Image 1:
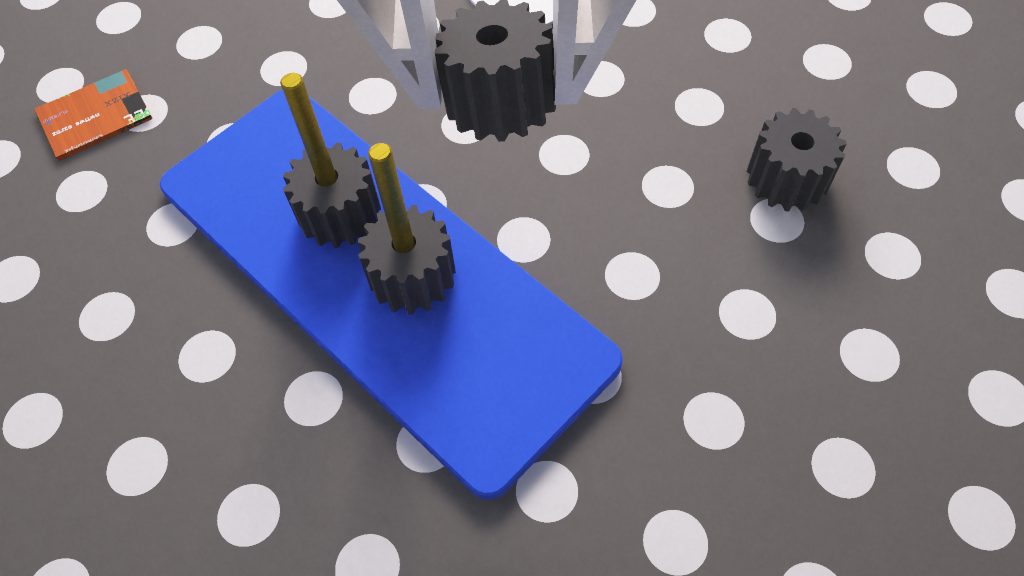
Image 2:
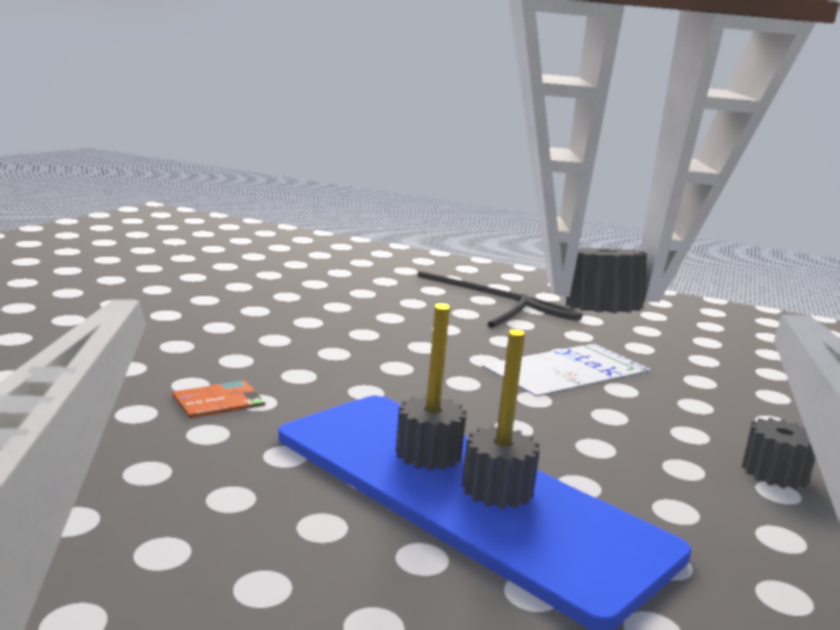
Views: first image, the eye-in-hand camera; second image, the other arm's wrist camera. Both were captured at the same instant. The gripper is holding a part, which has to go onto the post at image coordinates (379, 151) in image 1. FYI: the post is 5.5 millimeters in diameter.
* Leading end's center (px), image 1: (501, 102)
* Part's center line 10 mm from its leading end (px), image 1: (496, 66)
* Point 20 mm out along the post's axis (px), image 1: (363, 91)
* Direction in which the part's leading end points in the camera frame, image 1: [0.10, 0.60, 0.79]
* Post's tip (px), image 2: (517, 332)
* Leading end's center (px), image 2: (604, 306)
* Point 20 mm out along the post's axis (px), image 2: (524, 271)
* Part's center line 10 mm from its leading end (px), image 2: (605, 276)
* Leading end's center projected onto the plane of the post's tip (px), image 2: (600, 332)
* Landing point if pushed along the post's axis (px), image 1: (503, 128)

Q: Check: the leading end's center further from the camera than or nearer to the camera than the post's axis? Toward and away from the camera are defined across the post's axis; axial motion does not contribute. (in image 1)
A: Further

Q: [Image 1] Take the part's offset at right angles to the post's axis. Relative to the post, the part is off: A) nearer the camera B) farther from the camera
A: B

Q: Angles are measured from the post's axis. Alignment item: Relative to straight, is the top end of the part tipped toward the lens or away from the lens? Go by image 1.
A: The top end is tipped 8° away from the lens.

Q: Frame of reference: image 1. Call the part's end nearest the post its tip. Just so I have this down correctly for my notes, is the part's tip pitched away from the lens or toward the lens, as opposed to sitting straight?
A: Toward

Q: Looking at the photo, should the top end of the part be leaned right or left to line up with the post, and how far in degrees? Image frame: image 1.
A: Right, 3°

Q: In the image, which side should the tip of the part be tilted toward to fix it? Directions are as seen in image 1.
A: Left

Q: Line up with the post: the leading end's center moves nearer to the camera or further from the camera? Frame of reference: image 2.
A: Nearer

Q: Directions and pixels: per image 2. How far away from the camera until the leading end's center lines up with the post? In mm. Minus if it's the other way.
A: -11.7
